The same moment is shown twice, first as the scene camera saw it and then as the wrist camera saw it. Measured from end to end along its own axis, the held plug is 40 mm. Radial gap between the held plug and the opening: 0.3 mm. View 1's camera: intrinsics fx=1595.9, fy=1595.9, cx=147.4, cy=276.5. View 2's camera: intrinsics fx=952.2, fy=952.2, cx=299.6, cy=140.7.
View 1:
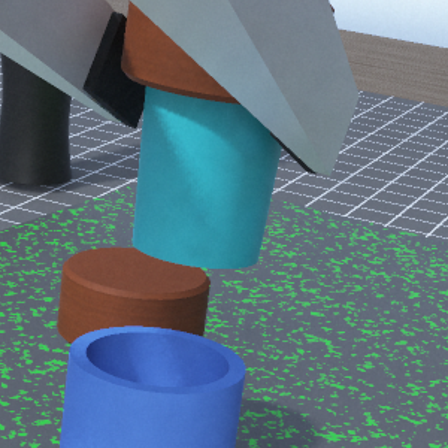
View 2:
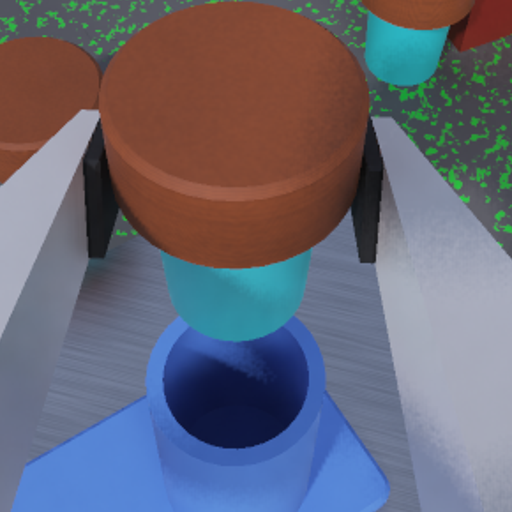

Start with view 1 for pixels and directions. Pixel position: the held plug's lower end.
(195, 250)
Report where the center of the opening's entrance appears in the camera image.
(157, 358)
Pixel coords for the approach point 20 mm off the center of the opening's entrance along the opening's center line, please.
(172, 234)
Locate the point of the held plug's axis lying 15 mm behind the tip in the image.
(209, 155)
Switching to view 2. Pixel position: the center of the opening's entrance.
(236, 376)
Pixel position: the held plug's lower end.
(237, 279)
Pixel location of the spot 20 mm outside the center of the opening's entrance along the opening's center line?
(235, 316)
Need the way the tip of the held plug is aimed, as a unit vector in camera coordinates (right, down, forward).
[-0.05, 0.64, 0.77]
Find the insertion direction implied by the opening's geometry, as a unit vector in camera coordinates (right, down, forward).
[-0.05, 0.60, 0.80]
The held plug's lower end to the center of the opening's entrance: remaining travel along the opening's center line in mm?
15.8 mm
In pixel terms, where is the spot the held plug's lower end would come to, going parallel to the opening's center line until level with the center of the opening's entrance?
(237, 328)
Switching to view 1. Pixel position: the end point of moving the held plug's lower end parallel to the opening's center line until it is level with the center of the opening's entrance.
(183, 345)
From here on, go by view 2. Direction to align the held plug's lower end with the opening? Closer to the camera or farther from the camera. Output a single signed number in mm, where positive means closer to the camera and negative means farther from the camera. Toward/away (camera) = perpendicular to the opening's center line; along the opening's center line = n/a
7.9
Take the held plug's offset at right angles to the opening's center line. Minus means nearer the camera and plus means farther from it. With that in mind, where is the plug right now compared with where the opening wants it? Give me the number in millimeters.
+7.9 mm
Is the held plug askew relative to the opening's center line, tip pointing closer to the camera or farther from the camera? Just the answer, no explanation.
closer
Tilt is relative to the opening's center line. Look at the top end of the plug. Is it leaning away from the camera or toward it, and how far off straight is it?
Away from the camera, 3 degrees
